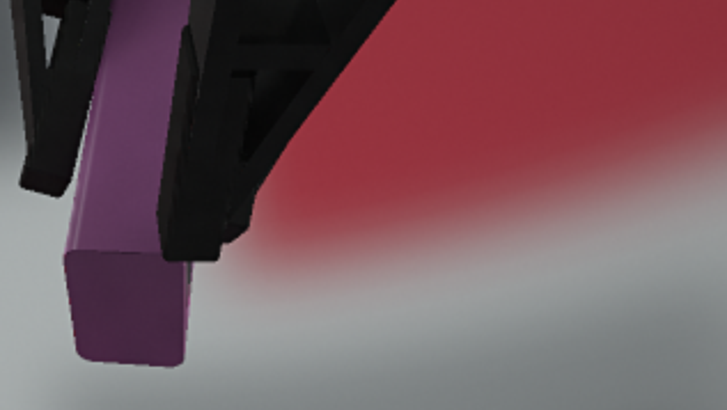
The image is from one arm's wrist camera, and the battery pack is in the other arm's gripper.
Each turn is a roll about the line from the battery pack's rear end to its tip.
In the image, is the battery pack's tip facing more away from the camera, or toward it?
toward

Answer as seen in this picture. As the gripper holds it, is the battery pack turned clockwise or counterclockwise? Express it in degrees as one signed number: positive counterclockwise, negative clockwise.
19

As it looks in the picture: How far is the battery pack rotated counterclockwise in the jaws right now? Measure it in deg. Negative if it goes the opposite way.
19
